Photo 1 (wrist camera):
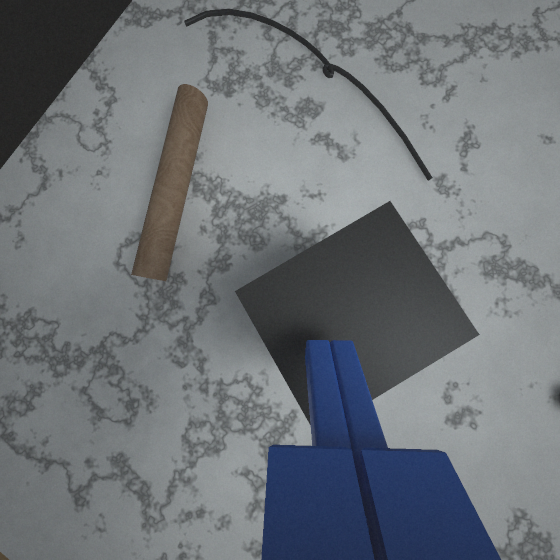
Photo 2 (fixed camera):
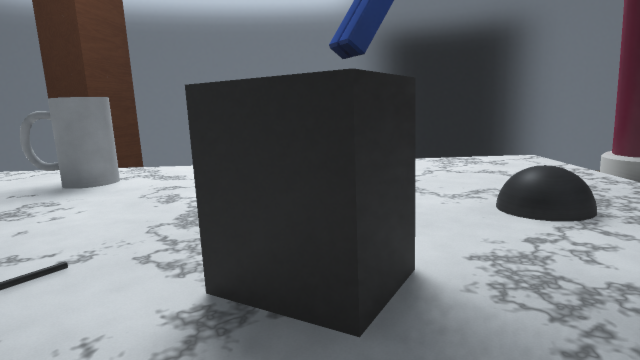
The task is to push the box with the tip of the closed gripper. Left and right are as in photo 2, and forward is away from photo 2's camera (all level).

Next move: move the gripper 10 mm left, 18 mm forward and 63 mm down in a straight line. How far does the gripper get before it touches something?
About 10 mm
